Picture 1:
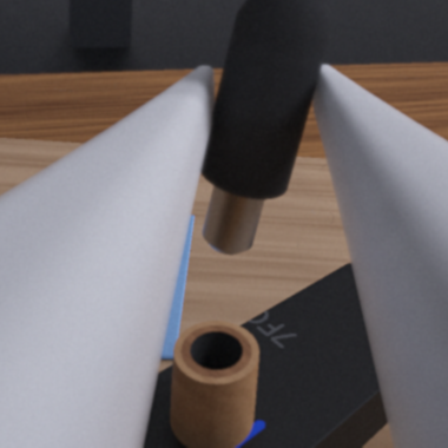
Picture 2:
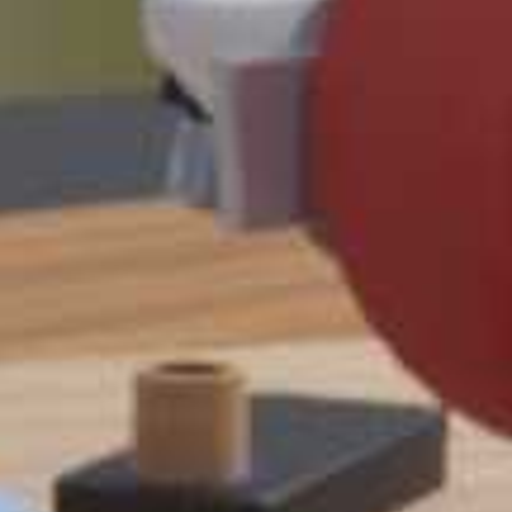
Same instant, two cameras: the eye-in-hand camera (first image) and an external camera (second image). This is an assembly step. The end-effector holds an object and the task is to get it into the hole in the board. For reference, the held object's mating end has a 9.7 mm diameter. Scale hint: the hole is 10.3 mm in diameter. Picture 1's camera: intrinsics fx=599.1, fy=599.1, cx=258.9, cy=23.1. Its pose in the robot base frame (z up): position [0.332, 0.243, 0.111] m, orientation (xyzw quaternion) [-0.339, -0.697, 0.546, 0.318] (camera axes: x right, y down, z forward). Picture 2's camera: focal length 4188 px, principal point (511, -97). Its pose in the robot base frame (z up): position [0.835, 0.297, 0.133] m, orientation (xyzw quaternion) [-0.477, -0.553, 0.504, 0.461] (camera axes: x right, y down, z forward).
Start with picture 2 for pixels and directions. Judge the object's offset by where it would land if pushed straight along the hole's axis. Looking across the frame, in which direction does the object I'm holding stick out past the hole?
To the right.
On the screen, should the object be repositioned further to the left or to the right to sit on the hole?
It should be repositioned further to the left.
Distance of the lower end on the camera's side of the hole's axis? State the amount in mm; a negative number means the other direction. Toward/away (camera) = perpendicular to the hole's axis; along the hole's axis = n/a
0
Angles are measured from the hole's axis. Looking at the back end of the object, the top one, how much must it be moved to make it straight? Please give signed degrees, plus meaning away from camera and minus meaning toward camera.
-4°
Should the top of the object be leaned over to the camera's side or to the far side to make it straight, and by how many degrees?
To the camera's side, 4 degrees.
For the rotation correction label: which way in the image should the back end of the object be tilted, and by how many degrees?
Left, 9°
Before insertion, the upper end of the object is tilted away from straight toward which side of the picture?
Right
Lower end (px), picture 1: (225, 243)
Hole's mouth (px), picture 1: (216, 350)
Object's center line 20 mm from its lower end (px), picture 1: (251, 144)
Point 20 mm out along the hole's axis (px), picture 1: (222, 257)
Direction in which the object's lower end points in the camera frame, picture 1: [-0.24, 0.95, 0.20]
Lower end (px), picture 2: (198, 208)
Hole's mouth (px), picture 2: (190, 369)
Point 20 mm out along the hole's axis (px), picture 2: (193, 230)
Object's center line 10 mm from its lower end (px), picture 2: (211, 139)
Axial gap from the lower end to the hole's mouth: 23 mm
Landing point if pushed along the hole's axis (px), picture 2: (194, 369)
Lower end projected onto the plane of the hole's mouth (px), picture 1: (218, 352)
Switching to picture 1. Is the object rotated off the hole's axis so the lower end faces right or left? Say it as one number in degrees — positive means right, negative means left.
-10
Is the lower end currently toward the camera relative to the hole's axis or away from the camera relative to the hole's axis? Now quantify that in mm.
1 mm toward
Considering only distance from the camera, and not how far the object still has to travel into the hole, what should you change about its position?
Move it farther from the camera
